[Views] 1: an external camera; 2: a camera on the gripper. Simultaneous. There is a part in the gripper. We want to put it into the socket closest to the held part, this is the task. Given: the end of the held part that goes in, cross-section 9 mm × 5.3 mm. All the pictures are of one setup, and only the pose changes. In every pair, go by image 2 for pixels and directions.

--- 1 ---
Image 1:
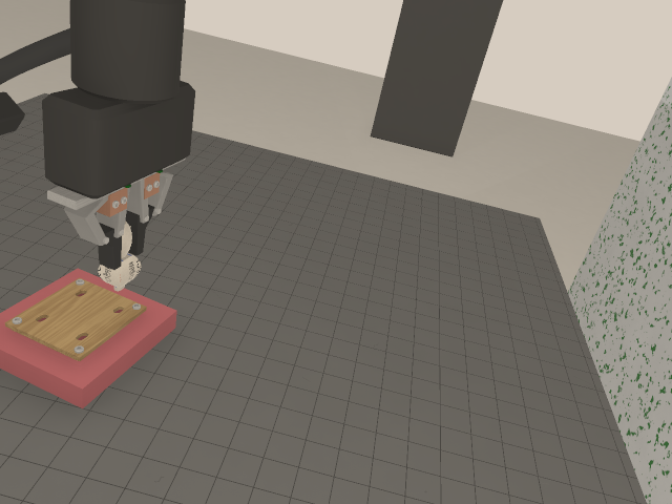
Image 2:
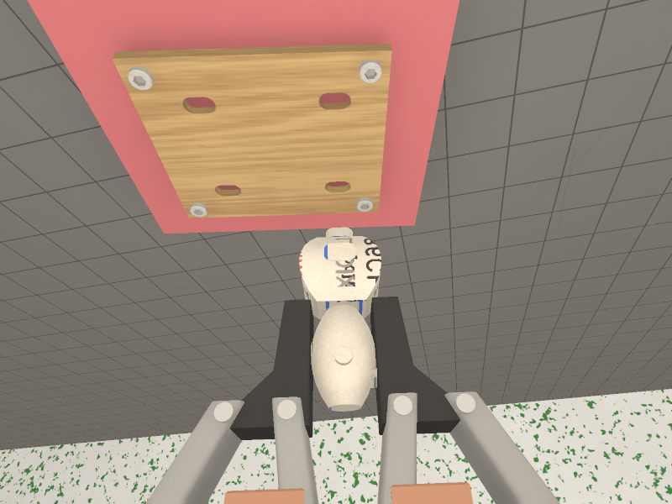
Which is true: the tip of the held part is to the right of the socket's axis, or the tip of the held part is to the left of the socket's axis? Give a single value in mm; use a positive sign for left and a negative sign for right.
0
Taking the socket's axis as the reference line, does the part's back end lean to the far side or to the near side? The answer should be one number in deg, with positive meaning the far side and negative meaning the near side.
0.0
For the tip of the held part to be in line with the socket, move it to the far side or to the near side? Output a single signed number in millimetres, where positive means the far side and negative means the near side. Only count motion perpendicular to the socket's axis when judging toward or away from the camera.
0
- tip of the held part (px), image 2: (339,232)
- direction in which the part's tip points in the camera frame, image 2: [-0.03, -0.82, 0.57]

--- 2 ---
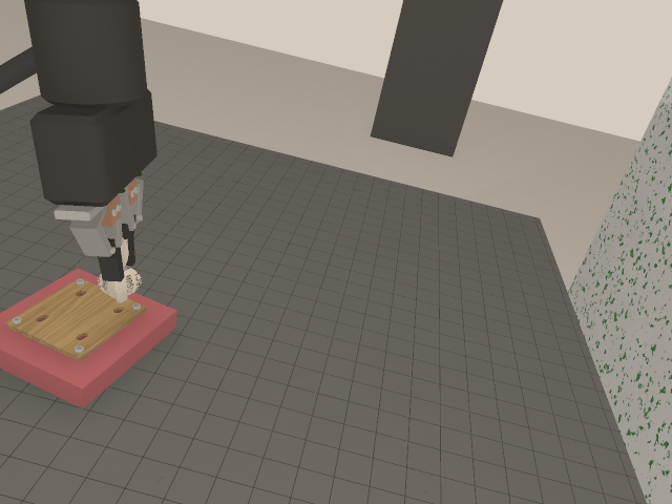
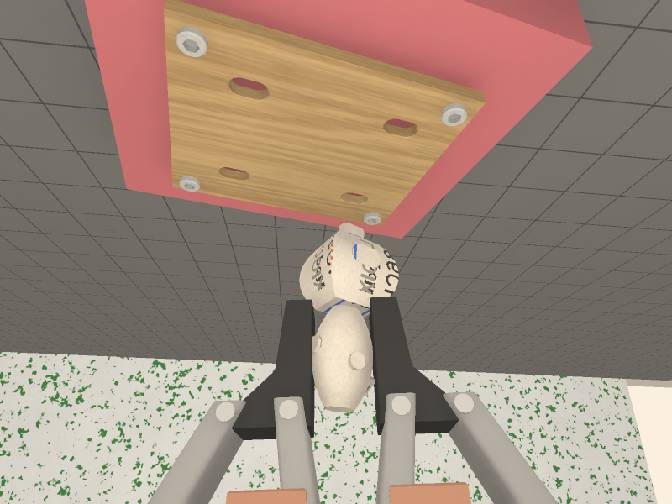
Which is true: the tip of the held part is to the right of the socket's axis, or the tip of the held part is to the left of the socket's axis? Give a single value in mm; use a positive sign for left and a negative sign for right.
1
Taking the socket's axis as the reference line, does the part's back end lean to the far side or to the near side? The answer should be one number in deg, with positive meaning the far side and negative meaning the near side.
-5.9
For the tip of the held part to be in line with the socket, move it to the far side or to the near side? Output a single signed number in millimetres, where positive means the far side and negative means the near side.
-2
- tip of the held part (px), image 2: (351,229)
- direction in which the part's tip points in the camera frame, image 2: [0.07, -0.85, 0.52]

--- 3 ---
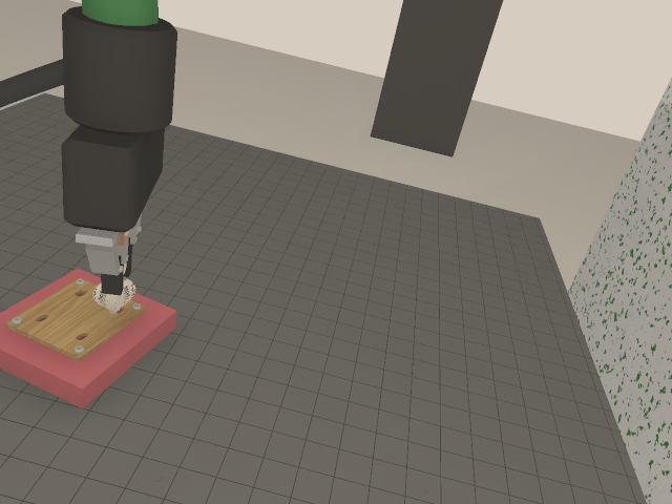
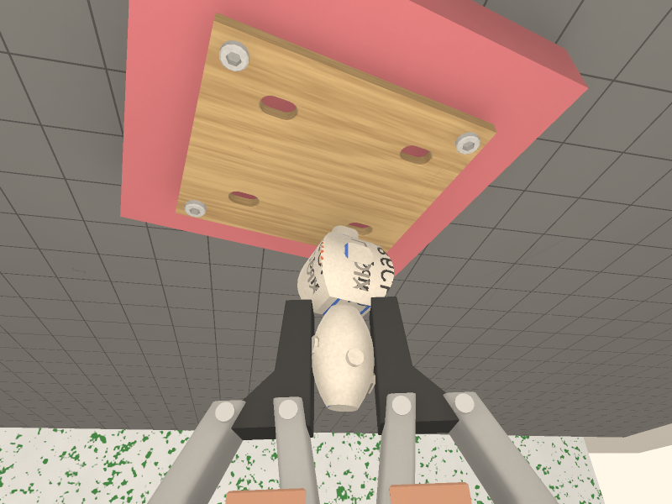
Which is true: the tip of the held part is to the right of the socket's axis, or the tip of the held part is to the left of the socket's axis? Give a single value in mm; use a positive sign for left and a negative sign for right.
5
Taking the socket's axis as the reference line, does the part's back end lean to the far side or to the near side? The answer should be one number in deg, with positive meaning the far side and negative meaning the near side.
0.2
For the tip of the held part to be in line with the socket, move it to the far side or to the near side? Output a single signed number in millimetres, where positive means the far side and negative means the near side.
2
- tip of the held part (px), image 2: (345,231)
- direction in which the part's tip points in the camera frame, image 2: [0.02, -0.82, 0.57]

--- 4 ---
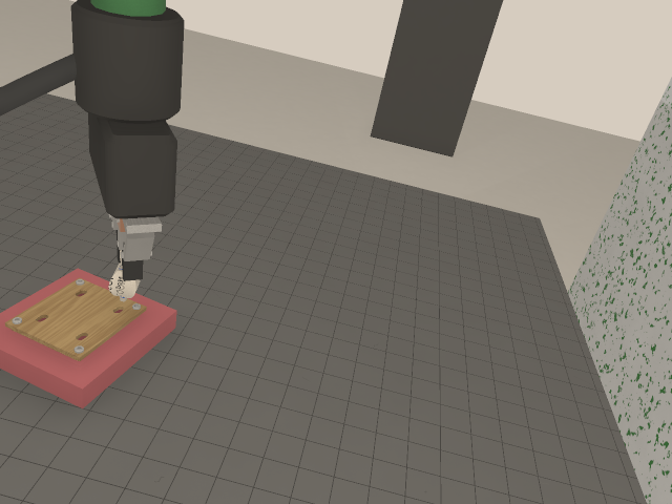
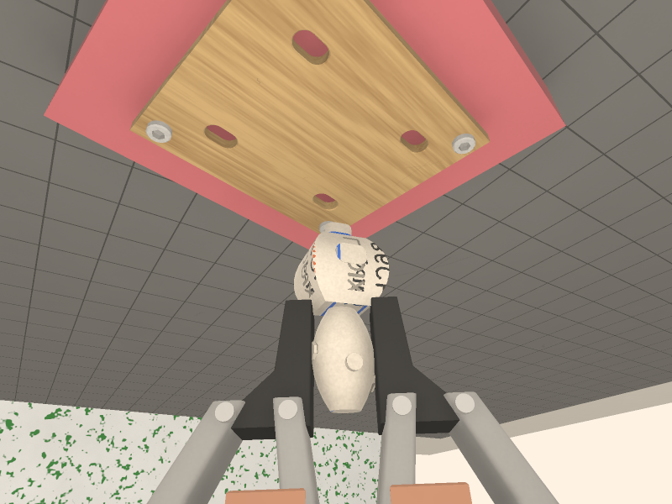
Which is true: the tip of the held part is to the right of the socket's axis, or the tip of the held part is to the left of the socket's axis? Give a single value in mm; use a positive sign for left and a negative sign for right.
-4
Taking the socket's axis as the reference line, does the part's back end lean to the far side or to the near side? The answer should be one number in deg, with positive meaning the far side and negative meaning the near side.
4.7
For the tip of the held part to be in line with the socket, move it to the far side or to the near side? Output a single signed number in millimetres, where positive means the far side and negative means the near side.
-4
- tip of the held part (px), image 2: (337,227)
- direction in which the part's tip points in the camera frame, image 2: [-0.04, -0.88, 0.48]

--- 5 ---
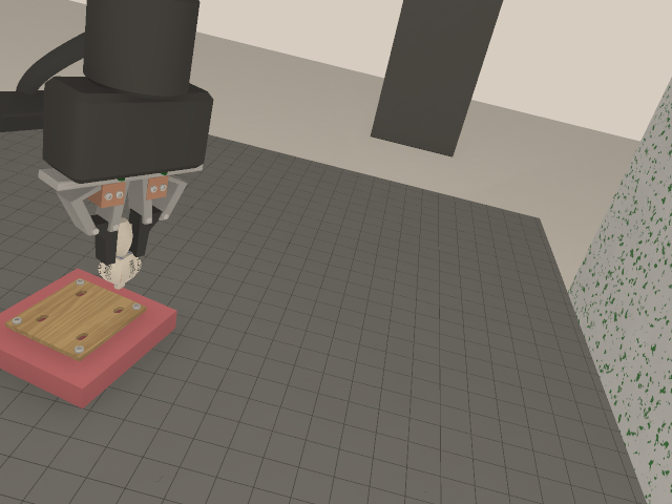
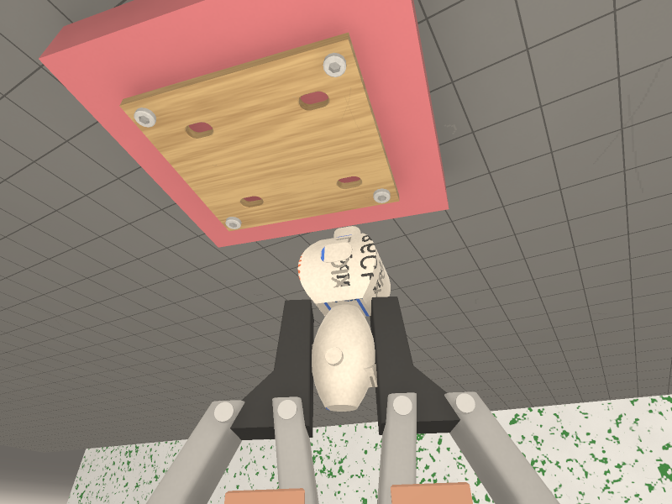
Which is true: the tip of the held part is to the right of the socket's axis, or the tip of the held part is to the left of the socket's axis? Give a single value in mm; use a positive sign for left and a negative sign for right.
0
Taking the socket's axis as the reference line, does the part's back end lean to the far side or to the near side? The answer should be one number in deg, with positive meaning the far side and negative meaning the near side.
0.0
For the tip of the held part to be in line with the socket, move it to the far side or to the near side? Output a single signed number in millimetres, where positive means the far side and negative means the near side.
0
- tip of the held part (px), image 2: (347,231)
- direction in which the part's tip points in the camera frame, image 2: [0.03, -0.82, 0.57]
